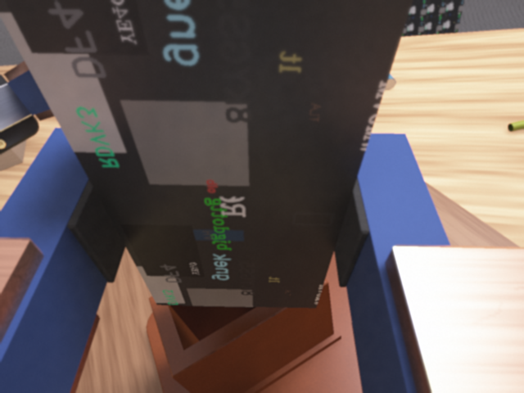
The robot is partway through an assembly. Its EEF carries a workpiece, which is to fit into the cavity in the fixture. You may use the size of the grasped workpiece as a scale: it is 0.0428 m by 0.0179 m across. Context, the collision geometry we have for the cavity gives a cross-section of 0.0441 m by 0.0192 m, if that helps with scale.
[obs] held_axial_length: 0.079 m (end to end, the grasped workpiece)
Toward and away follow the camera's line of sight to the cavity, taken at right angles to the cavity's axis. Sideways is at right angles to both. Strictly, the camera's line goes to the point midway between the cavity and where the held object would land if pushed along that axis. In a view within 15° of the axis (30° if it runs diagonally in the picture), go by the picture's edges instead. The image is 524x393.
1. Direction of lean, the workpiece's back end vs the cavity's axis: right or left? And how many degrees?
9 deg right
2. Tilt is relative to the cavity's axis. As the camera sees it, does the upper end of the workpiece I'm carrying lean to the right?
Yes
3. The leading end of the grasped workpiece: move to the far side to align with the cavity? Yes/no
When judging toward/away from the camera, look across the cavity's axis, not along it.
yes
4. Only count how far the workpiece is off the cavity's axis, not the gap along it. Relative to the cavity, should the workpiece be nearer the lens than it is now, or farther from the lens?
Farther
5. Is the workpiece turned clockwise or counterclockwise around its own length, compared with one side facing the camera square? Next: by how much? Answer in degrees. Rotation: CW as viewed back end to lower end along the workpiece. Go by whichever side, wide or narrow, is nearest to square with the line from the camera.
8 deg clockwise
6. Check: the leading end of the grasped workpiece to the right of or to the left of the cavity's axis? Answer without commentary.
right
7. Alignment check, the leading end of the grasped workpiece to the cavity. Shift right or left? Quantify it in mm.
2.8 mm left
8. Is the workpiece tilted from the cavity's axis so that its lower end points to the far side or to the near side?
far side
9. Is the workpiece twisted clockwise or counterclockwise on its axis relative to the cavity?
clockwise
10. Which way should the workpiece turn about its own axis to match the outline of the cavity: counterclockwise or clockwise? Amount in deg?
29 deg counterclockwise
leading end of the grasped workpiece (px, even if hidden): (238, 277)
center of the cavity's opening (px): (234, 290)
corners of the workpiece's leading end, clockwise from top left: (172, 251), (308, 254), (312, 306), (160, 303)
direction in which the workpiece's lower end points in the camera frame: [-0.01, 0.65, 0.76]
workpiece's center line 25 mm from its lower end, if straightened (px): (213, 222)
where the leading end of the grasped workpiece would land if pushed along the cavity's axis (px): (251, 305)
